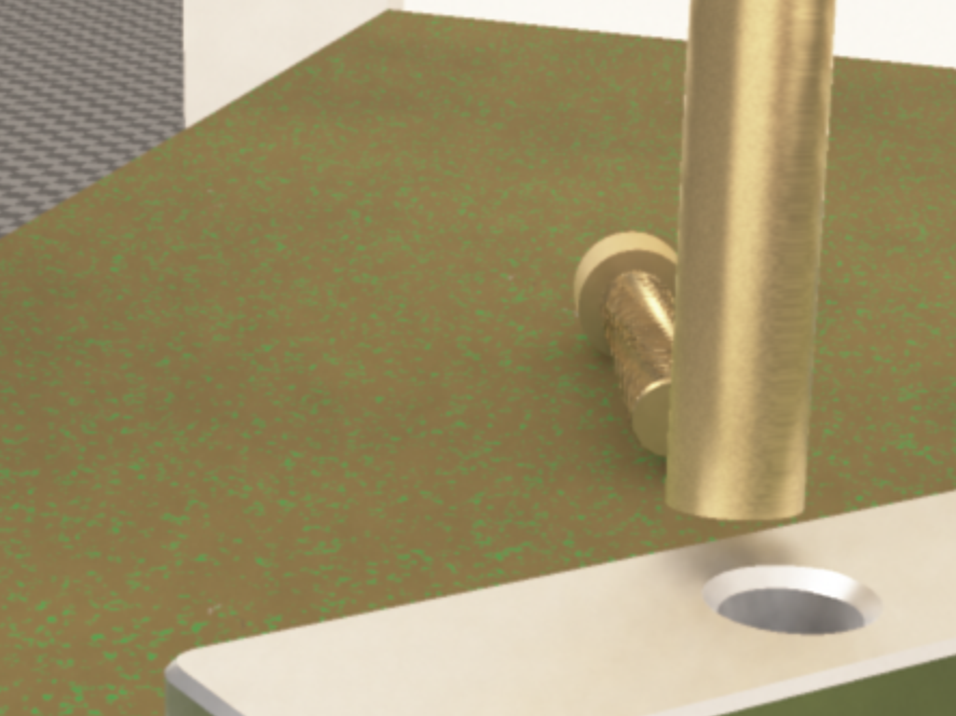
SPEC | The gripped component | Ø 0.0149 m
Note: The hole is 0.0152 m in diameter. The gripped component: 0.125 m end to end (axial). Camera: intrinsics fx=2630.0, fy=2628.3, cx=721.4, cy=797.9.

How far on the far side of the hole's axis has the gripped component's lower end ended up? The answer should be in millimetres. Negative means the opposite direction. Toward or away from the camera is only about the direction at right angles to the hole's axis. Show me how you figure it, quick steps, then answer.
Tip at (734, 504), hole at (792, 599)
Gap along the axis ≈ 3.8 mm
Pushed straight in, it lands at (731, 538)
Its miss has a component of 55.7 px farther from the camera
Scale that way ≈ 3.41 px/mm
Offset = 55.7 / 3.41 = 16.3 mm
Answer: 16.3

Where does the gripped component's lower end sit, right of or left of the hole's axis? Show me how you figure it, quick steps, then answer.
Tip at (734, 504), hole at (792, 599)
Gap along the axis ≈ 3.8 mm
Pushed straight in, it lands at (731, 538)
Its miss has a component of 65.8 px left
Scale that way ≈ 9.49 px/mm
Offset = 65.8 / 9.49 = 6.9 mm
Answer: Left

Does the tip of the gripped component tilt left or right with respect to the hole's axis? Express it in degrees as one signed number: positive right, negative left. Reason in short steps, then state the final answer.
Tip at (734, 504)
30 mm back along its center line: (750, 221)
If it were straight, that would be at (756, 228)
The difference has a component of 7.2 px left
At about 9.68 px/mm, that's 7.2 / 9.68 = 0.7 mm
Its back end leans asin(0.7 / 30) = 1° that way, so its tip points right
Answer: 1

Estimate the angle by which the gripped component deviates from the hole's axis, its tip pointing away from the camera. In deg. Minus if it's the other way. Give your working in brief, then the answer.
If it were straight, the gripped component would be seen about 70° from end-on
It's seen about 78° from end-on
Its back end leans 78 - 70 = 8° farther from the camera, so its tip points closer to the camera
Answer: -8
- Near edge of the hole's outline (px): (791, 627)
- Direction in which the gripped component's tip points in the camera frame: [-0.05, 0.95, 0.31]
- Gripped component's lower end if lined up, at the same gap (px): (796, 564)
